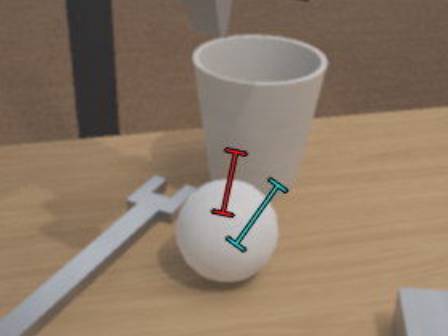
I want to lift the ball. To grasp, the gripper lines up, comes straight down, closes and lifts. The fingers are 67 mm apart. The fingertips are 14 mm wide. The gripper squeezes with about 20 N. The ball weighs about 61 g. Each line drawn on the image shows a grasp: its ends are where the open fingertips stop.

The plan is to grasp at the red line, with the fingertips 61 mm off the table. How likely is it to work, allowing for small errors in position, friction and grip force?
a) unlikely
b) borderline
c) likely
a
